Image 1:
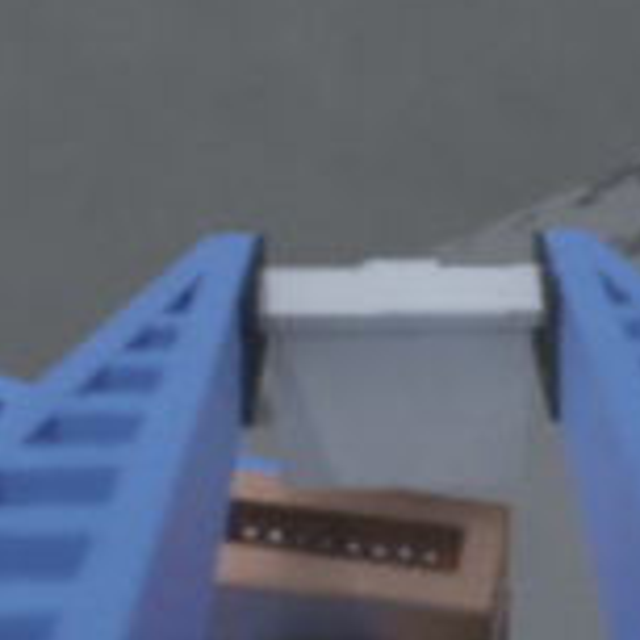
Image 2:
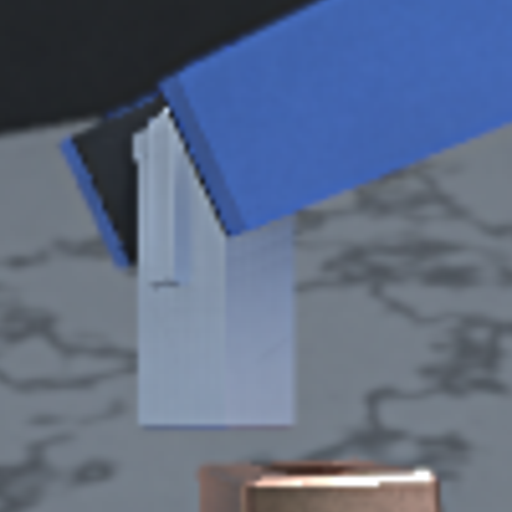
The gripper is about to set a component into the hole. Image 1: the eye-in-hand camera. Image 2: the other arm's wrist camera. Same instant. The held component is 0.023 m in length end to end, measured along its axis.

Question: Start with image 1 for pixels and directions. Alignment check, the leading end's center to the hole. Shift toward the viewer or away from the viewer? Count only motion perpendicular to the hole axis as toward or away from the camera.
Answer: toward

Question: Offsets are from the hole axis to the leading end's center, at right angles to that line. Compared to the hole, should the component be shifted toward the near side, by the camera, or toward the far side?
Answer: Toward the near side, 5.2 mm.

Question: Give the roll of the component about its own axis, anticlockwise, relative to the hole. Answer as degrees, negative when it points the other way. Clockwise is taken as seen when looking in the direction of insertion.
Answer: 11

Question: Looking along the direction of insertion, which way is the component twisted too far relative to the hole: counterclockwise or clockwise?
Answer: counterclockwise

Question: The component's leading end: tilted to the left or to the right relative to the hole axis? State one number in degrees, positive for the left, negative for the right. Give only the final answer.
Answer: 1

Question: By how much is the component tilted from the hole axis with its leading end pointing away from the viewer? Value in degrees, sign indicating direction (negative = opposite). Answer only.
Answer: 2

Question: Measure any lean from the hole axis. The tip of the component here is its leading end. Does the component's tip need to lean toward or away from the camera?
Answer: It needs to lean toward the camera.
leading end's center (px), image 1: (400, 467)
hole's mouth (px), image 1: (339, 534)
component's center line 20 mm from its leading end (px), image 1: (400, 317)
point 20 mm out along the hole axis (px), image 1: (331, 381)
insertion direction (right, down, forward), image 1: [-0.01, 0.83, 0.55]
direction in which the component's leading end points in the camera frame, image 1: [-0.02, 0.82, 0.58]
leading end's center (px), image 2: (212, 429)
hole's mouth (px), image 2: (308, 468)
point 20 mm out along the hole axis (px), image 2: (300, 191)
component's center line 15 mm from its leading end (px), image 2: (212, 227)
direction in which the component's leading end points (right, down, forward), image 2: [0.00, 1.00, -0.03]
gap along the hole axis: 2.9 mm
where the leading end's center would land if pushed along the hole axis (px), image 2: (213, 469)
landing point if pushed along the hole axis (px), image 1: (401, 488)

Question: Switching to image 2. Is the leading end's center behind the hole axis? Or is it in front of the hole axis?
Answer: behind

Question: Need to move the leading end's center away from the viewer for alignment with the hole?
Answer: no
